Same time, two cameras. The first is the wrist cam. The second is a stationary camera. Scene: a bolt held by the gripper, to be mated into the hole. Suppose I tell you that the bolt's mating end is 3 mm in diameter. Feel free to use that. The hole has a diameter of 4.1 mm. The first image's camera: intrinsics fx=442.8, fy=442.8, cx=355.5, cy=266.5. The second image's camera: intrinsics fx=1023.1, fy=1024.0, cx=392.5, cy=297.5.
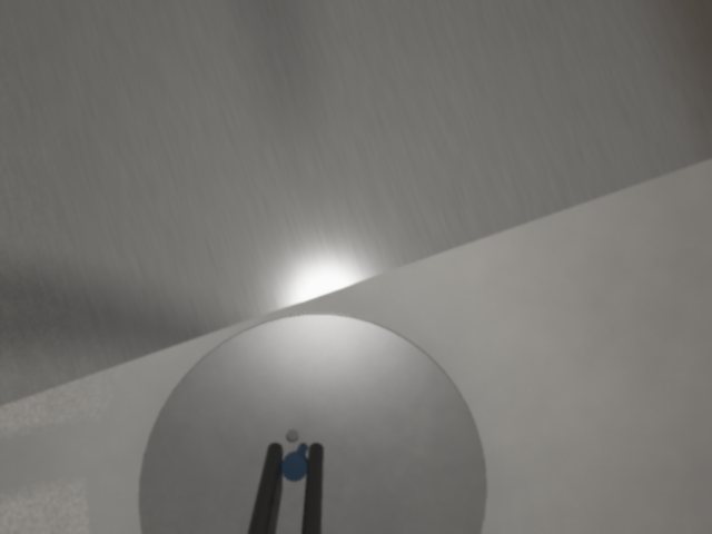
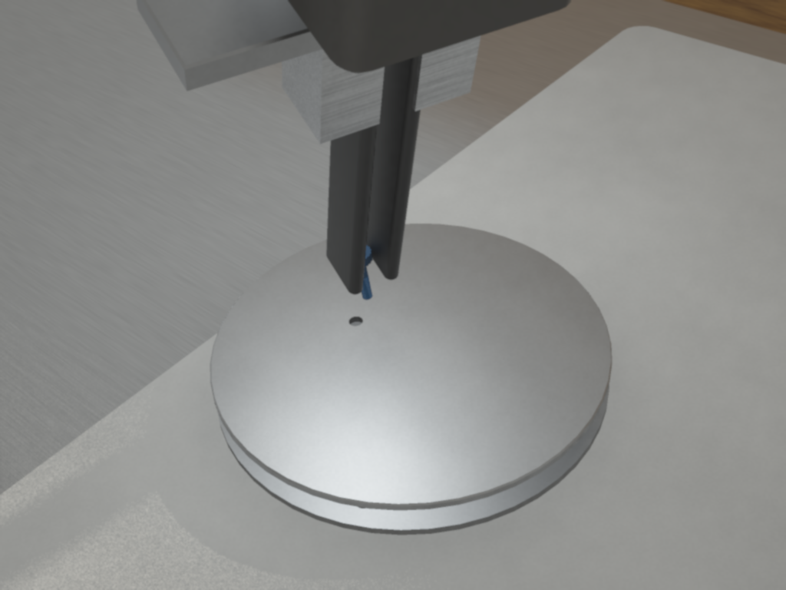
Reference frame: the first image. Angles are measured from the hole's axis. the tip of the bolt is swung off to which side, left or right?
right
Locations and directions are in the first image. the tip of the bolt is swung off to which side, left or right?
right
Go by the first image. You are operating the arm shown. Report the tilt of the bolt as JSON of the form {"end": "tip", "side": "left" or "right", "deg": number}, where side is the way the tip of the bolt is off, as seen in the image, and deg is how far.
{"end": "tip", "side": "right", "deg": 5.0}
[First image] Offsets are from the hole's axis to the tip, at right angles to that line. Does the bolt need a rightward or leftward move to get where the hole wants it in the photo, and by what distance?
Leftward, 4.1 mm
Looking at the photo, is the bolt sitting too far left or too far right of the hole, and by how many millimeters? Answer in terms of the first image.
Too far right, 4.1 mm
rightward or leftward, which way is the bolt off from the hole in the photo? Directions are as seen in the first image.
rightward
